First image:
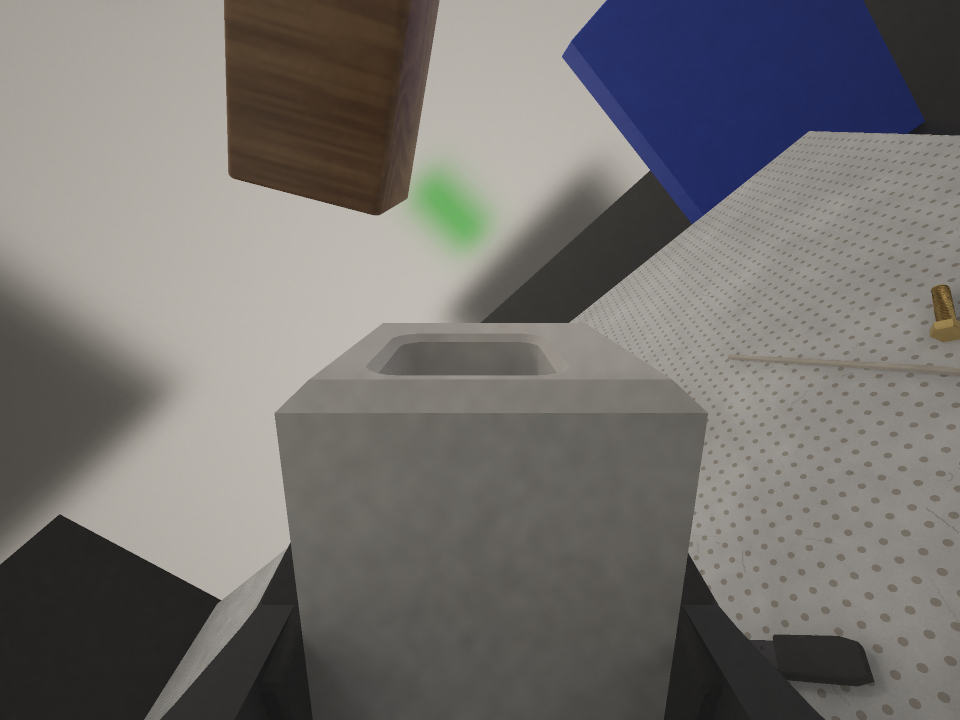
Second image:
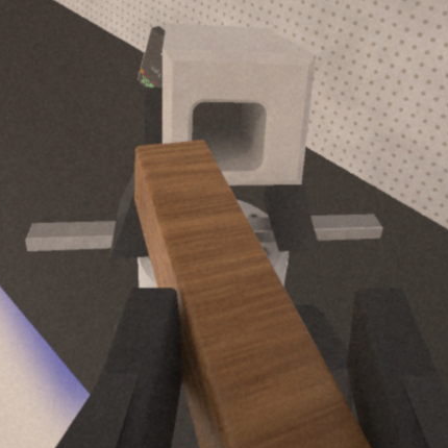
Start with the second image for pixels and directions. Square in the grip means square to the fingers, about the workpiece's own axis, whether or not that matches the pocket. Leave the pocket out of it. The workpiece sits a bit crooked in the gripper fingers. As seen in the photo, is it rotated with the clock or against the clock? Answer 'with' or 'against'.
with

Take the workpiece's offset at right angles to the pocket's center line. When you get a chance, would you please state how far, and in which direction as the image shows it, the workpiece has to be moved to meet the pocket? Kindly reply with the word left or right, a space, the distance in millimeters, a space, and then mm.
right 15 mm

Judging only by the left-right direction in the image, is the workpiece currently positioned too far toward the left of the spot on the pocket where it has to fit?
Yes

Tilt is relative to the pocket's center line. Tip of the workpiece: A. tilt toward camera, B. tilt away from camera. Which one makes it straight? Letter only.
B

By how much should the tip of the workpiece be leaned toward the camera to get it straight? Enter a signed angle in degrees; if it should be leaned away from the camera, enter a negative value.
-16°

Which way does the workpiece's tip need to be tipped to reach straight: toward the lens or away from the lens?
Away from the lens, by 16°.

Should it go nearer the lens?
No

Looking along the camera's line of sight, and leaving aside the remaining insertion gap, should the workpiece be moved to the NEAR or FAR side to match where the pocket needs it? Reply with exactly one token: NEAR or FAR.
FAR

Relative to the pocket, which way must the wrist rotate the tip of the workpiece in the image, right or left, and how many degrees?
Right, 11 degrees

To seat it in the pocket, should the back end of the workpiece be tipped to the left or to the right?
left
